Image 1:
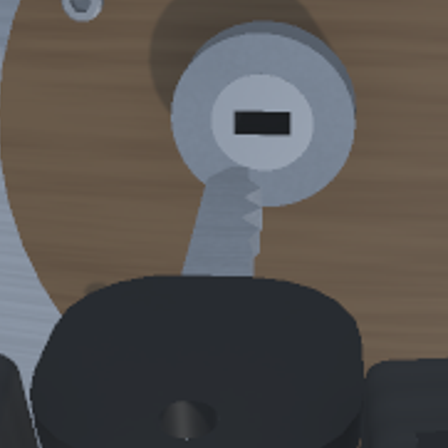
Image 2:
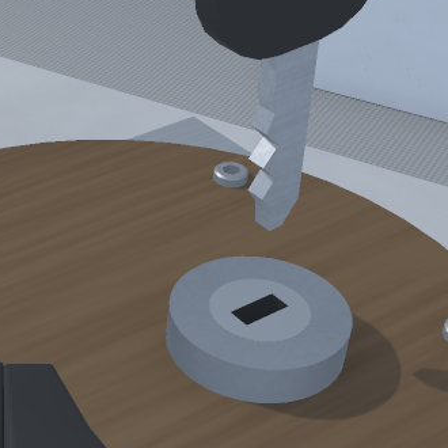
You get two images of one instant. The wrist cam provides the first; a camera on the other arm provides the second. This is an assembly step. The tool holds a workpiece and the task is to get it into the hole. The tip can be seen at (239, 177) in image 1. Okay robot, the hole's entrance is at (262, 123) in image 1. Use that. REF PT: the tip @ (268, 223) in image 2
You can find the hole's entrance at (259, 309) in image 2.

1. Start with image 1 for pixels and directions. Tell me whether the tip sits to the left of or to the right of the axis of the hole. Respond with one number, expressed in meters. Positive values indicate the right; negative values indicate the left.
-0.0006

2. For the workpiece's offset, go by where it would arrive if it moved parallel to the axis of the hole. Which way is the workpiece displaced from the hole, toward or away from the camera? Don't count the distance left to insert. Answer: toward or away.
away

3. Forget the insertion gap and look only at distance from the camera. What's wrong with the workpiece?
Too far from the camera.

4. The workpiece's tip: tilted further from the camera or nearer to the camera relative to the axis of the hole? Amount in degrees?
1 deg further

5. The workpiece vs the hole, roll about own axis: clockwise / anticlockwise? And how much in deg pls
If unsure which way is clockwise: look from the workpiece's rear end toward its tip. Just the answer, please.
0 deg
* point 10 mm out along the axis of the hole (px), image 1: (251, 156)
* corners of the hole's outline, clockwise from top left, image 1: (233, 110), (290, 112), (290, 135), (233, 133)
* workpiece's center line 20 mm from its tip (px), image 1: (221, 271)
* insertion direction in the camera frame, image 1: [0.09, -0.28, 0.96]
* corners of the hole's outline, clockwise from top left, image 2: (230, 312), (272, 293), (288, 306), (246, 325)
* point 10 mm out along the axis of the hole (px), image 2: (270, 243)
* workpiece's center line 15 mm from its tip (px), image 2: (280, 112)
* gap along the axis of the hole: 0.0114 m
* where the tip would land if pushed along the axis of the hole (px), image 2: (256, 298)
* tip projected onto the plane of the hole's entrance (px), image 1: (252, 137)
